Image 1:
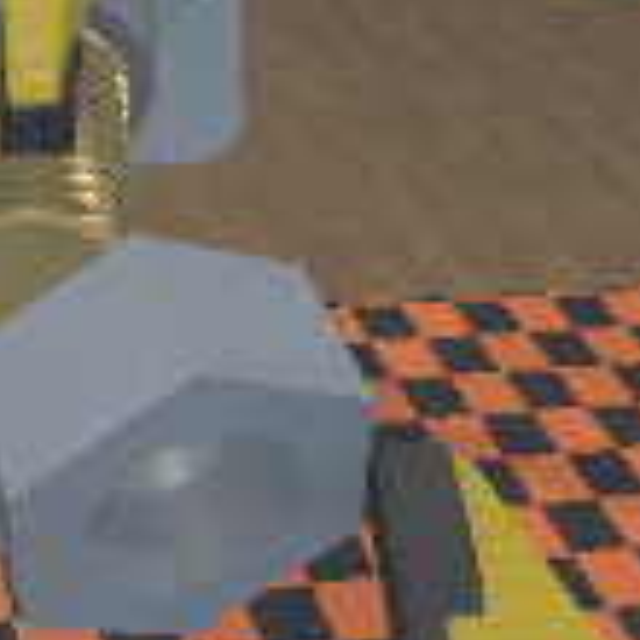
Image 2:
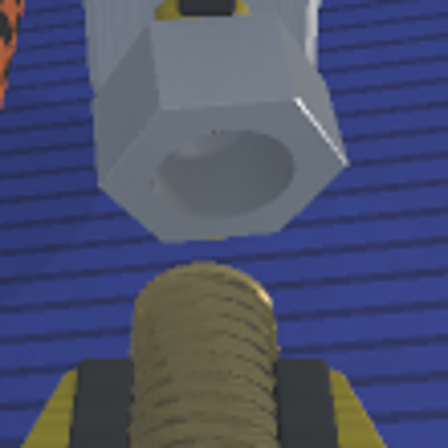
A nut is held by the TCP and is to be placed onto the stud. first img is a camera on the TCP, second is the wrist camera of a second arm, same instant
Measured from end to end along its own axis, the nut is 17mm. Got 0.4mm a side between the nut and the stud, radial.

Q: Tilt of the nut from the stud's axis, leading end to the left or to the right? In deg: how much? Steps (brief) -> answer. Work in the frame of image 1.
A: Leading end at (138, 372)
10 mm back along its center line: (171, 453)
If it were straight, that would be at (138, 449)
The difference has a component of 33.5 px to the right
At about 11.2 px/mm, that's 33.5 / 11.2 = 3.0 mm
Its rear end leans asin(3.0 / 10) = 17° that way, so its leading end points to the left
Answer: Left, 17°
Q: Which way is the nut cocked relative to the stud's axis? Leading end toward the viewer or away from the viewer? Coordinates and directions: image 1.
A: Toward
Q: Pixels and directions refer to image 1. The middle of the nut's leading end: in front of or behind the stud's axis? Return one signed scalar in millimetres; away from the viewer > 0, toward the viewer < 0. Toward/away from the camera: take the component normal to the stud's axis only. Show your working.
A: Image 1: leading end at (138, 372), stud at (35, 288)
Image 2: leading end at (225, 176), stud at (203, 314)
Let g be the gap along the axis, d the offset away from image 1's camera, and s the offset to the right in image 1
s ≈ 10.6 mm
In image 1 it looks 7.1 mm out along the axis: 0.63 g + 0.78 d - 0.04 s = 7.1
In image 2 it looks 3.1 mm across the axis (right is positive): -1.0 d - 0.09 s = 3.1
Solving: g = 17.0 mm, d = -4.1 mm
Answer: -4.1
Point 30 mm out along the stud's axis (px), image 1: (16, 503)
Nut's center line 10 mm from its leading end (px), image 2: (215, 125)
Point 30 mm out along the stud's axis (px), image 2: (203, 185)
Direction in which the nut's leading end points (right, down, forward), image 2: [0.13, 0.75, -0.65]
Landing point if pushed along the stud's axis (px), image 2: (227, 252)
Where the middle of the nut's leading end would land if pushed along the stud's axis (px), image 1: (137, 261)
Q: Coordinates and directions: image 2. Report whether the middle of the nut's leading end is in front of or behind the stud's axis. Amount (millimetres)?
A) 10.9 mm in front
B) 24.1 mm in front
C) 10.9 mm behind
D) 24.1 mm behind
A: A
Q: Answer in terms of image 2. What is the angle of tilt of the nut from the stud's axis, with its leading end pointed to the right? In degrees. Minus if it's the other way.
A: +7
